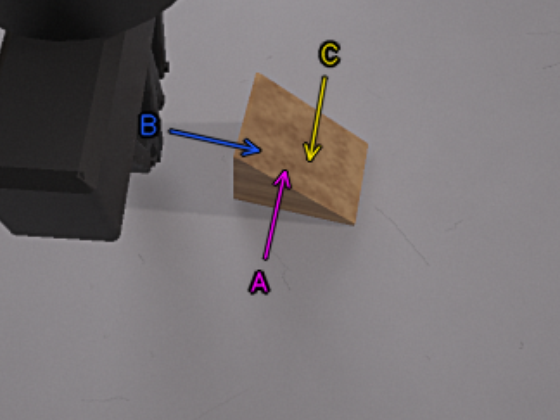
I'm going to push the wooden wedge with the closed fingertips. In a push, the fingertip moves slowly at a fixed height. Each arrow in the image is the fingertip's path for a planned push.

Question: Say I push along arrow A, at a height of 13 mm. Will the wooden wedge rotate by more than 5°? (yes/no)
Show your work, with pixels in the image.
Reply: The push goes from (265, 258) to (285, 171).
In the image, it goes mostly up.
The center of mass is at (287, 154).
The push's line passes through the center of mass.
Pushing up, through the center of mass, slides it with almost no turn.
Answer: no
